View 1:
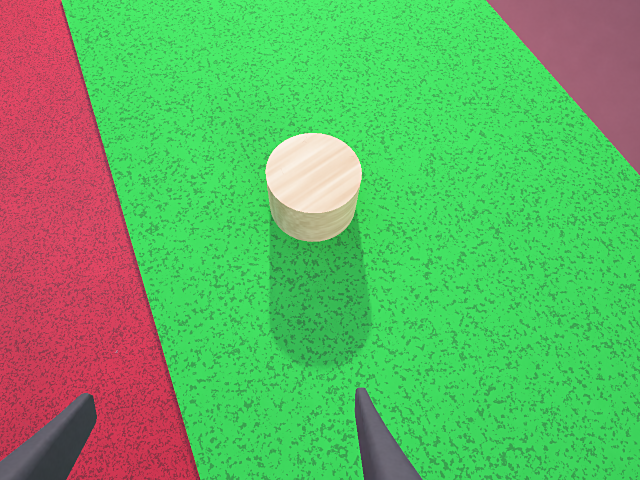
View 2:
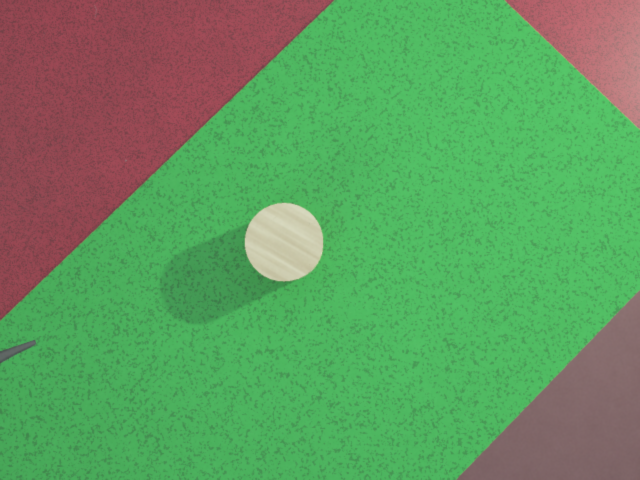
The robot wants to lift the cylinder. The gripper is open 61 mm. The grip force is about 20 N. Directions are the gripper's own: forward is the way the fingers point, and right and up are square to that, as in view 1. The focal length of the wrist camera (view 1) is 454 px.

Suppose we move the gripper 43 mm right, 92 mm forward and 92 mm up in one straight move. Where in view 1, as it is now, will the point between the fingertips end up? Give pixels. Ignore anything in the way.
[367, 25]

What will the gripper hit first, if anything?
Nothing

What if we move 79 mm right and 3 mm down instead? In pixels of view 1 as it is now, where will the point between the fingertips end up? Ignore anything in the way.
[550, 407]

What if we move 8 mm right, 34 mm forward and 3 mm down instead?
[269, 339]

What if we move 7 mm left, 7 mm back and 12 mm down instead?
[195, 466]

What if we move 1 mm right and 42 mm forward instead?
[249, 317]
